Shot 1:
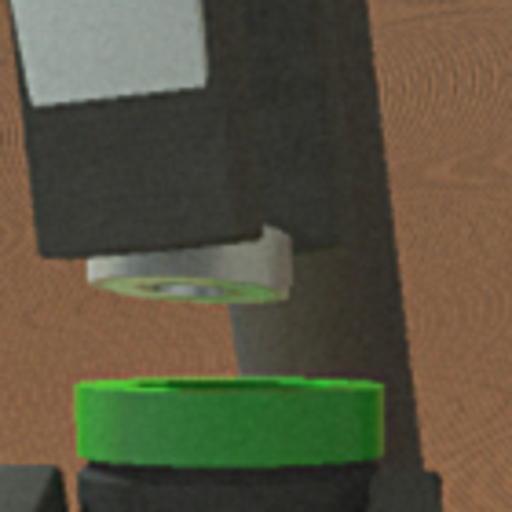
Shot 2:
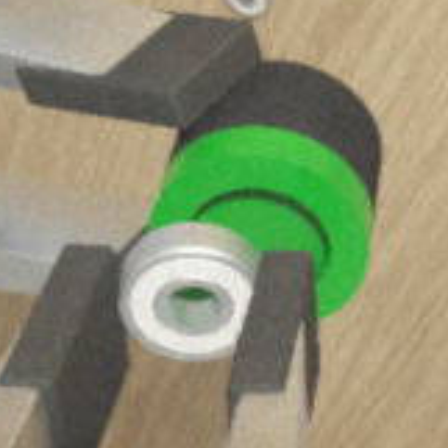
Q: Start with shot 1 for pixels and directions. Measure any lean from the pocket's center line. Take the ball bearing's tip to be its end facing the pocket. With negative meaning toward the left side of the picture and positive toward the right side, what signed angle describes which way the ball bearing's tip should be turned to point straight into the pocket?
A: +3°
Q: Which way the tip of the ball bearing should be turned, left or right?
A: It should be turned to the right.
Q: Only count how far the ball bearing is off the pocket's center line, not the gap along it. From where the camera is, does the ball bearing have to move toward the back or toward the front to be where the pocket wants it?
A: back
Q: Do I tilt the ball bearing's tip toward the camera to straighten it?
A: No.
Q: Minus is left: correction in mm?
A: 3.6 mm
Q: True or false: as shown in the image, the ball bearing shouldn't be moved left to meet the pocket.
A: True
